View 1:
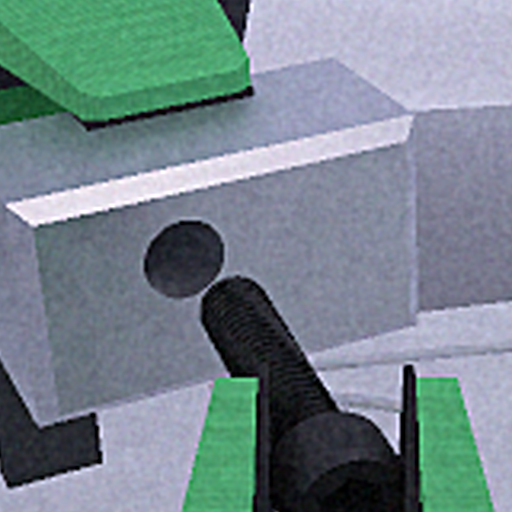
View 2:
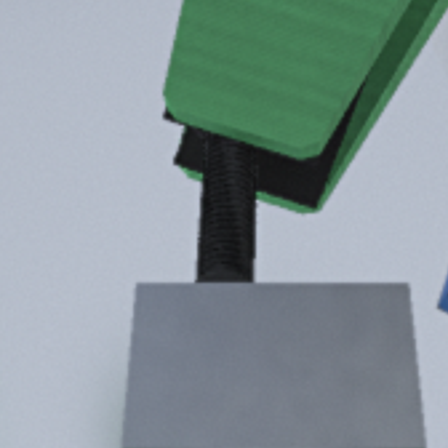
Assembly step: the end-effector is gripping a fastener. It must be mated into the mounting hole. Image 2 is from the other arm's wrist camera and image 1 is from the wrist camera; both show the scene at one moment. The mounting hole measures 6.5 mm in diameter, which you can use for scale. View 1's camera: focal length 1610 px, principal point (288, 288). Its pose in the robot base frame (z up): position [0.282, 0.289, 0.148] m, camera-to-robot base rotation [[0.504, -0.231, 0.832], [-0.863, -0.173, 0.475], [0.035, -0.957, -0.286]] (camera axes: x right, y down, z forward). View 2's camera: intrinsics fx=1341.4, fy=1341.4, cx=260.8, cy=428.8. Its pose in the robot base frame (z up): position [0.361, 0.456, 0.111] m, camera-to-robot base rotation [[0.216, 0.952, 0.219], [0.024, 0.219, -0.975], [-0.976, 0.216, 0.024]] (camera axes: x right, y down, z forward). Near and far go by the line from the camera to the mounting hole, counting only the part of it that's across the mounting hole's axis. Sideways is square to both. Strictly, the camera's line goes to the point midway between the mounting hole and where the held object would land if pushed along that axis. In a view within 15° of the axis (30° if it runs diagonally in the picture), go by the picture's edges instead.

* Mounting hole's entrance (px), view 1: (184, 259)
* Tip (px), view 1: (232, 305)
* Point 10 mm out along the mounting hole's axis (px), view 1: (234, 316)
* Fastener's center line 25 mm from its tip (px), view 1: (351, 508)
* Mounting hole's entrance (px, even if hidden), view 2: (239, 390)
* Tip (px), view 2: (224, 291)
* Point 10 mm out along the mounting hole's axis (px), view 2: (240, 300)
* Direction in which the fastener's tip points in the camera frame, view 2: [-0.02, 0.82, -0.57]
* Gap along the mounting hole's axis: 11 mm
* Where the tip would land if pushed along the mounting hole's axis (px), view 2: (222, 387)
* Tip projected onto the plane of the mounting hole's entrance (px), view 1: (178, 245)
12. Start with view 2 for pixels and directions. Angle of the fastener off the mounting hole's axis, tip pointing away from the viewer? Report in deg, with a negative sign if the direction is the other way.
6.3
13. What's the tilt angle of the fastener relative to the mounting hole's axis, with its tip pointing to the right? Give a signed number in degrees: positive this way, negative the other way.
-0.8
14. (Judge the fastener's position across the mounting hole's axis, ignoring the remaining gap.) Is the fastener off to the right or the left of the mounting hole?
It's off to the left.
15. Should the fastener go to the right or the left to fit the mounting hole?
It should go to the right.
